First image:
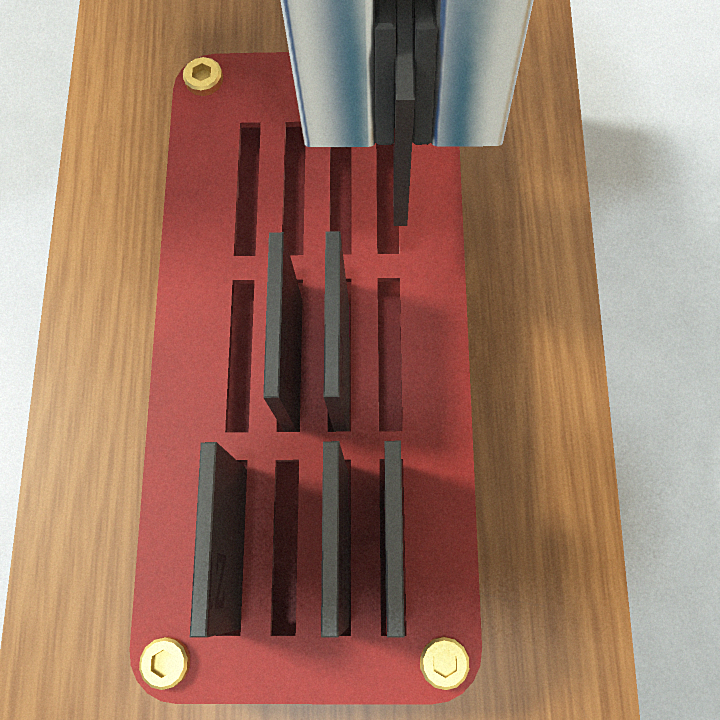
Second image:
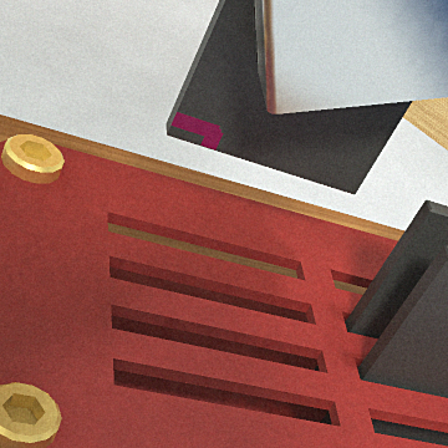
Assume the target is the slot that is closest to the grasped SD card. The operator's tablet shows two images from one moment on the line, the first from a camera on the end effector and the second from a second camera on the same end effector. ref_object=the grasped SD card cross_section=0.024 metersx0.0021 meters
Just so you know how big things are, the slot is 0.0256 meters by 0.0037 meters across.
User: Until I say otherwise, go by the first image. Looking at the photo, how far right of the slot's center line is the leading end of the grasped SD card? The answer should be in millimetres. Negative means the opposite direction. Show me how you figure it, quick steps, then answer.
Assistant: Bottom at (400, 155), slot at (387, 185)
Gap along the axis ≈ 12.4 mm
Pushed straight in, it lands at (398, 195)
Its miss has a component of 11.4 px right
Scale that way ≈ 5.88 px/mm
Offset = 11.4 / 5.88 = 1.9 mm
So: 1.9
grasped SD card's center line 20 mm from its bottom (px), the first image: (402, 74)
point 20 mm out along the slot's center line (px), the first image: (388, 116)
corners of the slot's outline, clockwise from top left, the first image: (375, 120), (396, 119), (399, 253), (377, 254)
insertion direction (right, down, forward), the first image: [0.03, 0.29, 0.96]
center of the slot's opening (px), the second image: (209, 247)
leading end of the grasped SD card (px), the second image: (263, 162)
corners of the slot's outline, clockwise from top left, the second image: (107, 211), (300, 261), (305, 280), (108, 231)
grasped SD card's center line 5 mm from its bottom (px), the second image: (281, 127)
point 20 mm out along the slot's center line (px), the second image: (277, 112)
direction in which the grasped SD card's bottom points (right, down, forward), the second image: [-0.43, 0.66, 0.61]
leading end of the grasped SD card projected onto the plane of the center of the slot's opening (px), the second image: (223, 241)
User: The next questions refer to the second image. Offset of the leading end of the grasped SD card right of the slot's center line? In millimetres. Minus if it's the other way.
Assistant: 1.1
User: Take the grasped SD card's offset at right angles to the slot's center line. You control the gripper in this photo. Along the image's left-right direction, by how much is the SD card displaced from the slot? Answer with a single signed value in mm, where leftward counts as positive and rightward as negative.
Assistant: -1.1 mm
